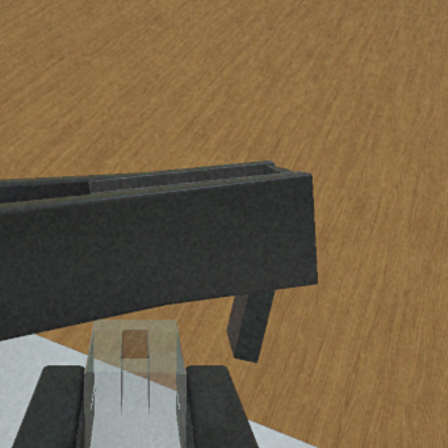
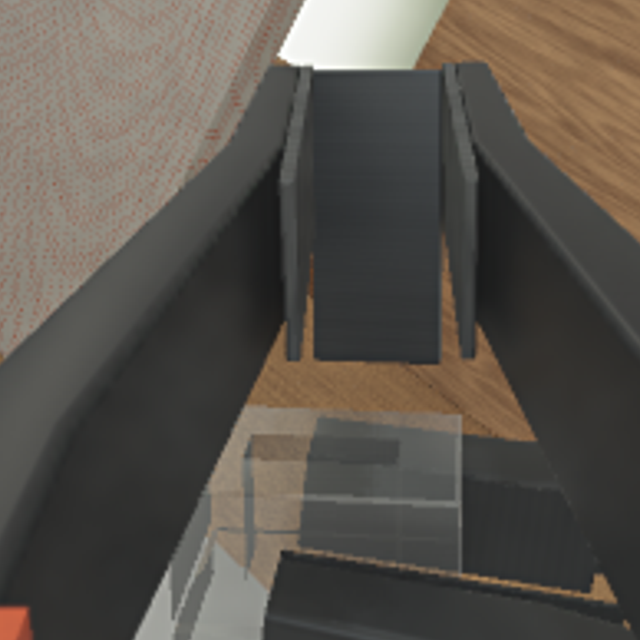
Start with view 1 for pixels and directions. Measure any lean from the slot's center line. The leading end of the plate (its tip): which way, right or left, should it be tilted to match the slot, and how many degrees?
Right, 12°
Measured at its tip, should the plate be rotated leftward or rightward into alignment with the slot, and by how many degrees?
Rightward, 12°
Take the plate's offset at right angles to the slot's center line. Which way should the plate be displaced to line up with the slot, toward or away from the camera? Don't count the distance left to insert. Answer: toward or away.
away
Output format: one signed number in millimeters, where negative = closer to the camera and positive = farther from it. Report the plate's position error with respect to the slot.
-2.7
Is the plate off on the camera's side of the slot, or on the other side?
the camera's side
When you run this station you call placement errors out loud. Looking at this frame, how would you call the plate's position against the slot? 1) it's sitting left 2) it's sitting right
2
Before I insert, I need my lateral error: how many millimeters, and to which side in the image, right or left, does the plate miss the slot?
21.5 mm, right
